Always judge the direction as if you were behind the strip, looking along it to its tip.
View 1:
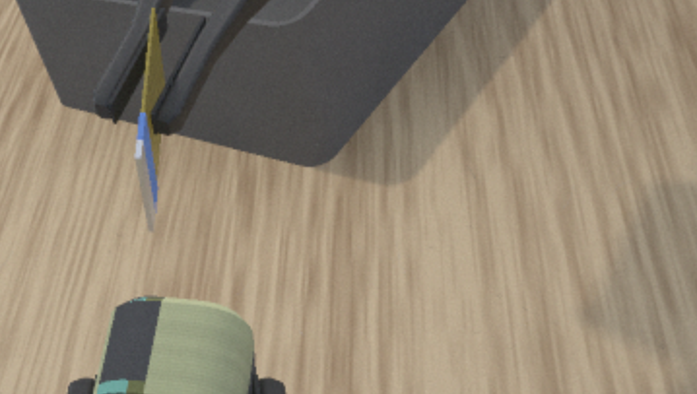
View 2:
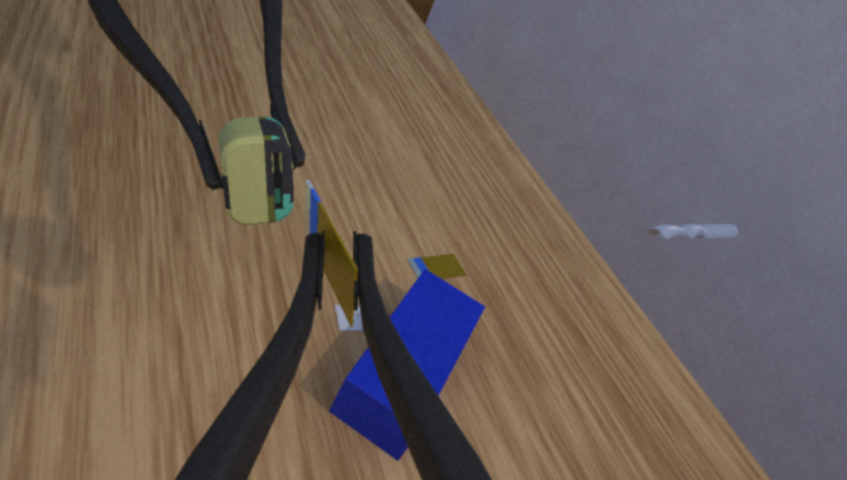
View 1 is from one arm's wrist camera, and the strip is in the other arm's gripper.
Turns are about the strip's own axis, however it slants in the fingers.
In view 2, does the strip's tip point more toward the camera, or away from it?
away
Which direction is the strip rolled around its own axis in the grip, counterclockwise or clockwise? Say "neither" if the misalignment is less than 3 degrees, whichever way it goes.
neither
